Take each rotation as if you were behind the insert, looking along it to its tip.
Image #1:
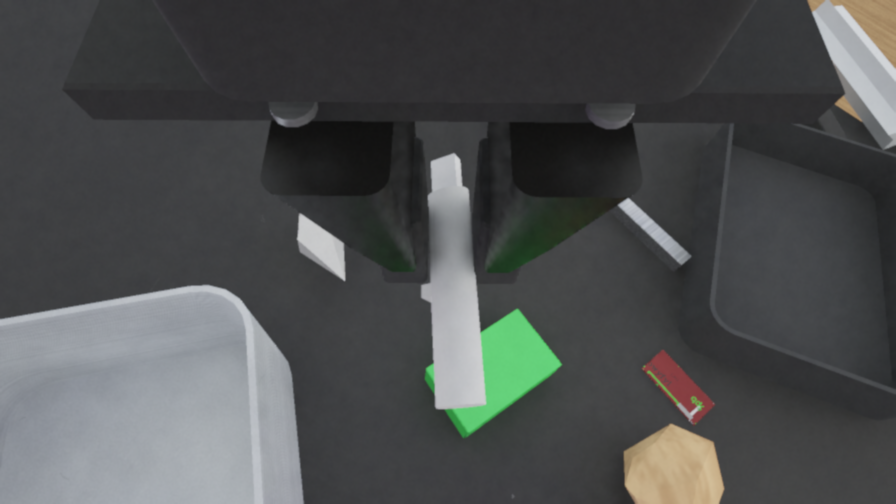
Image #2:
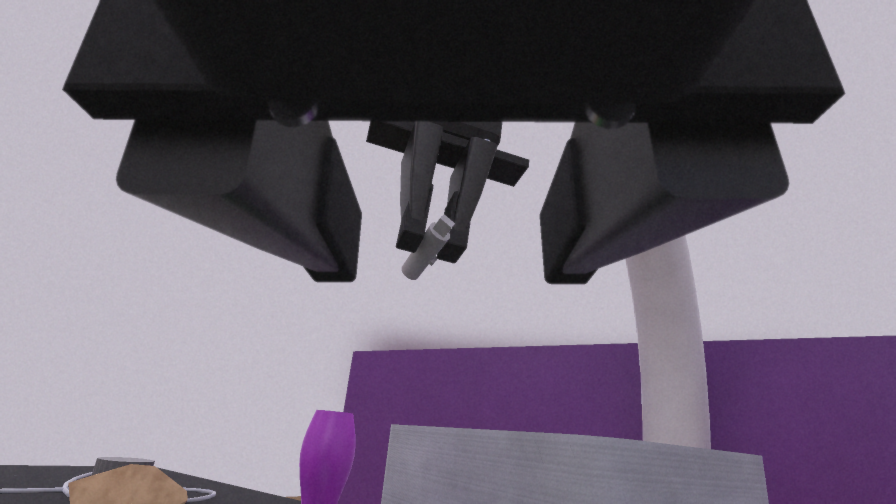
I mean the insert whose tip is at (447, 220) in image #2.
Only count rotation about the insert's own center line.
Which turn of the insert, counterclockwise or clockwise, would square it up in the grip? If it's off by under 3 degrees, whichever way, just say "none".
clockwise
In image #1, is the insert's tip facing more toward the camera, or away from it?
away
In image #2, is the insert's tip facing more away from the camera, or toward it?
toward
